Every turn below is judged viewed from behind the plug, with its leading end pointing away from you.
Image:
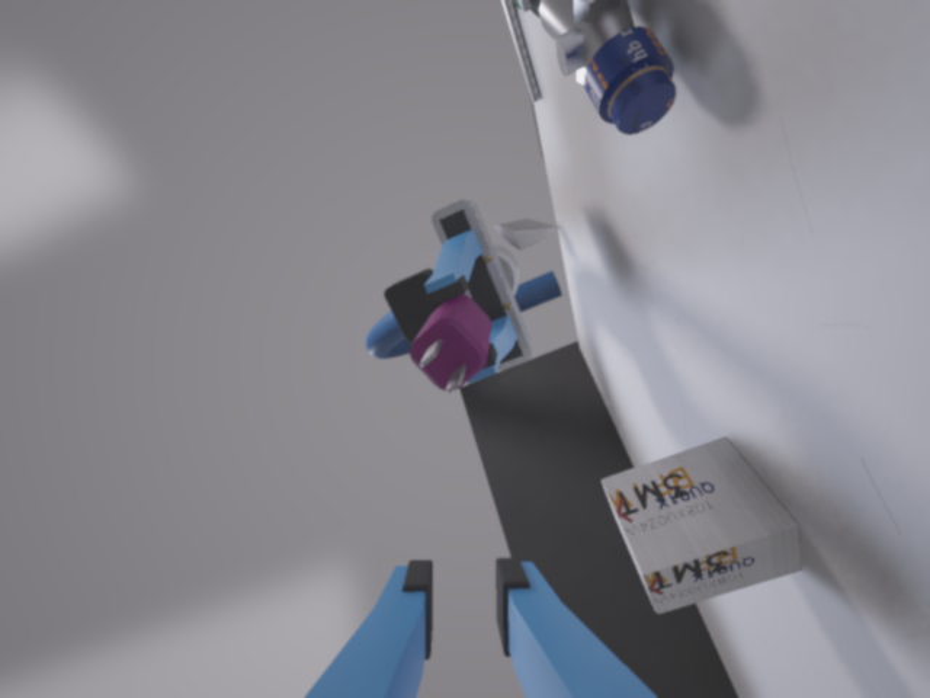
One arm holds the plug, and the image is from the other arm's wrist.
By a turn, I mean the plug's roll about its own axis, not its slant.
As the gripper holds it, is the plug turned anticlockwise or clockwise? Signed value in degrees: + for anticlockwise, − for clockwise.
-19
